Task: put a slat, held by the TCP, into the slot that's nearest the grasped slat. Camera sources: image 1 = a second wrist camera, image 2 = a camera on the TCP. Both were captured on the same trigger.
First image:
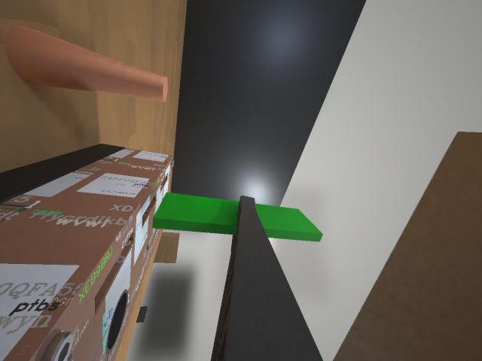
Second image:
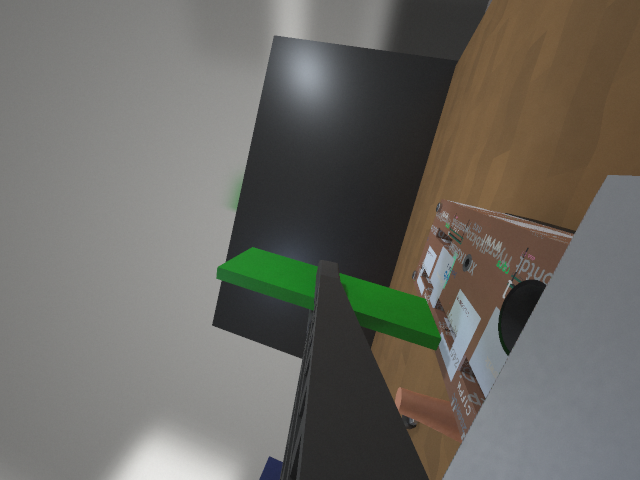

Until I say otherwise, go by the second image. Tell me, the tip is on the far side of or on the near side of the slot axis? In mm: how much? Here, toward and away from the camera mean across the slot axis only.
Near side, 1.6 mm
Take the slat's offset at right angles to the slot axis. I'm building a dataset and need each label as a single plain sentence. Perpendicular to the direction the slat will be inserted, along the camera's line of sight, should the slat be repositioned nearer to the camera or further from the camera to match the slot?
It should be repositioned further from the camera.
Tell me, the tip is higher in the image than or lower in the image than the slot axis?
Lower
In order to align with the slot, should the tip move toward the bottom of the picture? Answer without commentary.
No
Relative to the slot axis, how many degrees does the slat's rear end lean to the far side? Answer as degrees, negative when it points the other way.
-1
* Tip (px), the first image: (160, 207)
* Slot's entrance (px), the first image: (150, 206)
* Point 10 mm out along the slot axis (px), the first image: (169, 208)
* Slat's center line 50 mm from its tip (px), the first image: (246, 217)
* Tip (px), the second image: (430, 321)
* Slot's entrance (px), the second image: (442, 320)
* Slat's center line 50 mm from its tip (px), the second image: (321, 287)
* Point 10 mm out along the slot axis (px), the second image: (419, 312)
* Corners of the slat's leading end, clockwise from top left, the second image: (426, 298), (441, 338), (436, 350), (422, 308)
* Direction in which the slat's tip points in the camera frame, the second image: [0.95, 0.27, -0.15]
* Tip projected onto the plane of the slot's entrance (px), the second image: (443, 325)
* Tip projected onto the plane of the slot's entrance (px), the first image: (149, 206)
